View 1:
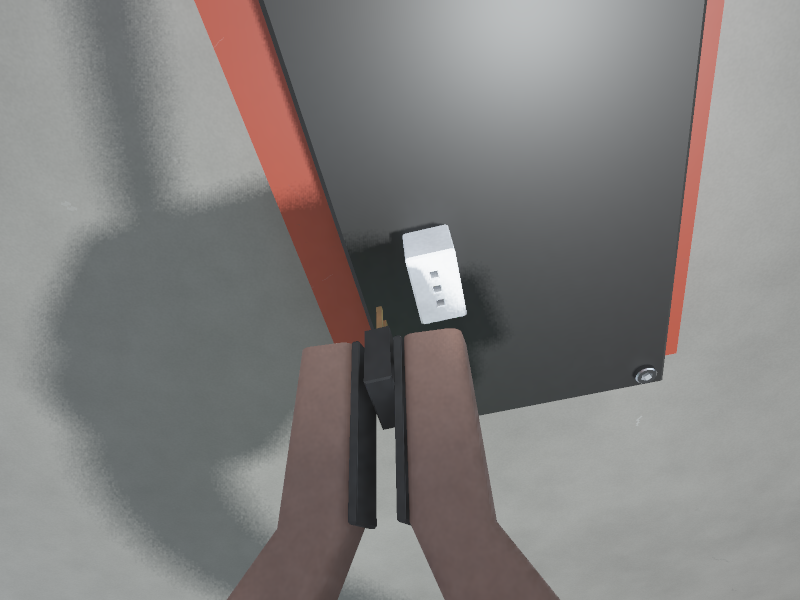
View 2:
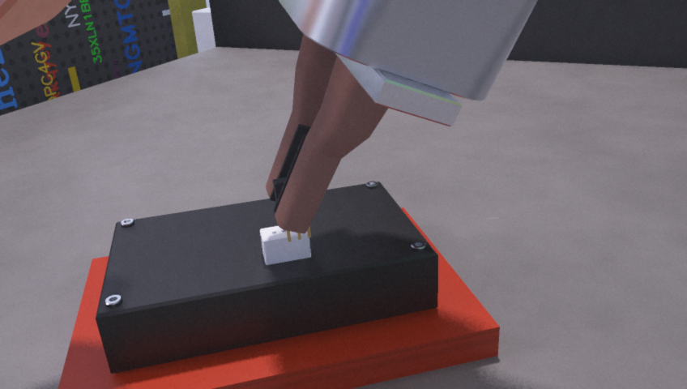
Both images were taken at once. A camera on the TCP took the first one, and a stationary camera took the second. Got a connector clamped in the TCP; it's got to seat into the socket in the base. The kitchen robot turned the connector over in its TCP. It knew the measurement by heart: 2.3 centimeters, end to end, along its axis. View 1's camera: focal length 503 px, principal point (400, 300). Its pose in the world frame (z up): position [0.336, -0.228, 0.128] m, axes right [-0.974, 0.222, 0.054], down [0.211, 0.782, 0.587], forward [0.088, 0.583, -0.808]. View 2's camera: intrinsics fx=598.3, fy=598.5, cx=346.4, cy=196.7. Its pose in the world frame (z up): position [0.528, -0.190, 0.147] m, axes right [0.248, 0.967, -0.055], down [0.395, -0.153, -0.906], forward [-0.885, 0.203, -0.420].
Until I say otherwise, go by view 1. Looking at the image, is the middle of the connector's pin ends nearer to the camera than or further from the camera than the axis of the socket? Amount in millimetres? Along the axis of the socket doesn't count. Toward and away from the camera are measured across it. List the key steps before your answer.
View 1: tip at (384, 322), socket at (437, 289)
View 2: tip at (299, 238), socket at (284, 230)
Let g be the gap along the axis, d the offset away from view 1's camera, and s the offset to the right in view 1
s ≈ -11.3 mm
In view 1 it looks 4.4 mm out along the axis: 0.58 g + 0.81 d + 0.08 s = 4.4
In view 2 it looks -3.4 mm out along the axis: 0.89 g - 0.01 d + 0.46 s = -3.4
Solving: g = 2.1 mm, d = 5.1 mm
Answer: Further, 5.1 mm
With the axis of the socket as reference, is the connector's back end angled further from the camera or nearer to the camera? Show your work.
Tip at (384, 322)
20 mm back along its center line: (386, 393)
If it were straight, that would be at (387, 396)
The difference has a component of 3.3 px nearer to the camera
At about 4.19 px/mm, that's 3.3 / 4.19 = 0.8 mm
Its back end leans asin(0.8 / 20) = 2° that way, so its tip points further from the camera
Answer: Nearer
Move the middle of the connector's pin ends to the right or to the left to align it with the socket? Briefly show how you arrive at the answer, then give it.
Tip at (384, 322), socket at (437, 289)
Gap along the axis ≈ 2.1 mm
Pushed straight in, it lands at (383, 316)
Its miss has a component of 56.4 px to the left
Scale that way ≈ 5.0 px/mm
Offset = 56.4 / 5.0 = 11.3 mm
Answer: Right
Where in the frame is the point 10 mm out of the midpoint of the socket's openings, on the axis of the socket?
(443, 321)
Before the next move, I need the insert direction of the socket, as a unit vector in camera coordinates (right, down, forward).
[-0.05, -0.59, 0.81]
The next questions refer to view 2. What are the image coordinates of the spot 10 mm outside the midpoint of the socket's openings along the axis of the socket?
(281, 205)
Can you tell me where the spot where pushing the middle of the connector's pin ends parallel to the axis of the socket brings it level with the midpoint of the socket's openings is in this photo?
(300, 244)
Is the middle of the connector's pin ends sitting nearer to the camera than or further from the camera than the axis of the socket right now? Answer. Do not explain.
Nearer
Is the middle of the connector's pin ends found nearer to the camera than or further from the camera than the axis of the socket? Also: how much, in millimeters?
Nearer, 11.3 mm
